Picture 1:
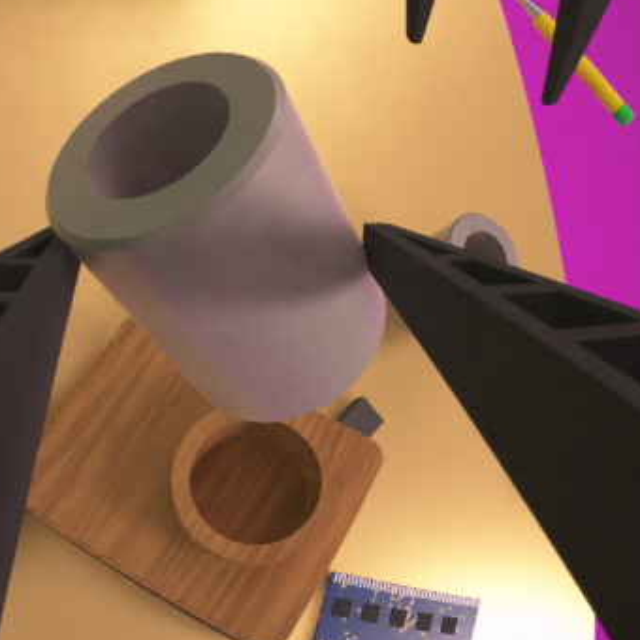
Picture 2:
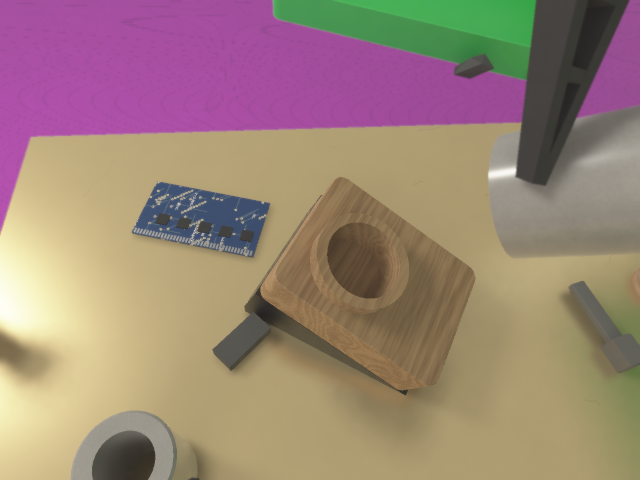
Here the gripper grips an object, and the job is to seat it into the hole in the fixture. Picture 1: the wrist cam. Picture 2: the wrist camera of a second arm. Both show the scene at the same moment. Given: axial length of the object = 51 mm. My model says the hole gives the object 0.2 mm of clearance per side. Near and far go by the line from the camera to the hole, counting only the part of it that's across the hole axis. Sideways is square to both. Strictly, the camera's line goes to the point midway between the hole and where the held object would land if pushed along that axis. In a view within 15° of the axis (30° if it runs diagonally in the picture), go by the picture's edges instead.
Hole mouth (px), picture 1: (256, 480)
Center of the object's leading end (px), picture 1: (284, 327)
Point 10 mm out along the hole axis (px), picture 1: (261, 473)
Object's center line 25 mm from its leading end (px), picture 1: (230, 247)
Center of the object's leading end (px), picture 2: (511, 196)
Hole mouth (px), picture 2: (364, 259)
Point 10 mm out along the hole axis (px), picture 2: (373, 252)
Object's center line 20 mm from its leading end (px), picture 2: (583, 187)
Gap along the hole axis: 92.2 mm
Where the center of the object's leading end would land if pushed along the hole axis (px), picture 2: (378, 281)
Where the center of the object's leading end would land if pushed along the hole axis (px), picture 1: (233, 446)
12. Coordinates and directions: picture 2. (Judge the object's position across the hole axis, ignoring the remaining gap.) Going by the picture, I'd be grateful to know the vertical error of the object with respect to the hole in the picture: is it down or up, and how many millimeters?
Down, 12.5 mm
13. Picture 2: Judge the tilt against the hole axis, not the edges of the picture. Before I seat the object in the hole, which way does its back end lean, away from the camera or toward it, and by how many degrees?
Away from the camera, by 18 degrees.
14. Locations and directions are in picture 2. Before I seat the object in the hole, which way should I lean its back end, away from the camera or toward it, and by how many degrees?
Toward the camera, by 18 degrees.
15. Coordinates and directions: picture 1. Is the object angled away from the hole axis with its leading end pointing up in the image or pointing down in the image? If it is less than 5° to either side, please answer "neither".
Down
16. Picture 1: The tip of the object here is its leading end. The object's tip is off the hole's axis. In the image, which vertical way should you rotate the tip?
Up
